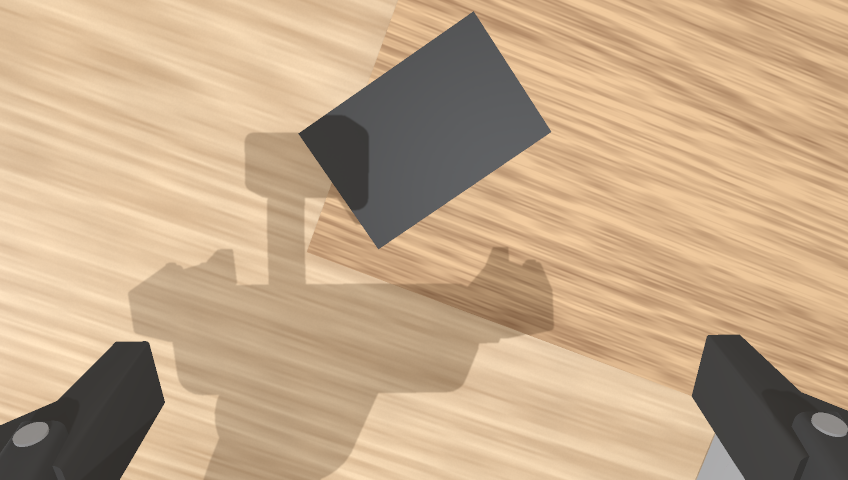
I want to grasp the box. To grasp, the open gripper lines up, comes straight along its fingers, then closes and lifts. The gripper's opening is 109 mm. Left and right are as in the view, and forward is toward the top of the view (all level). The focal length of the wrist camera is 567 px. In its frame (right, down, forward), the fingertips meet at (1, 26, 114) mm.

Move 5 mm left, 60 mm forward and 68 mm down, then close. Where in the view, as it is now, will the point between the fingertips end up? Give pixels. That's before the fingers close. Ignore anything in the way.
(408, 110)

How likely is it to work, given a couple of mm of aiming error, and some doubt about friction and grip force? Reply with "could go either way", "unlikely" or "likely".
likely

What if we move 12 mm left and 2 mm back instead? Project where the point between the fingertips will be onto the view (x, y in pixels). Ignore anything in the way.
(367, 380)

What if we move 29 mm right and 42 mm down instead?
(530, 319)

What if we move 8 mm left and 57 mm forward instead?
(387, 80)
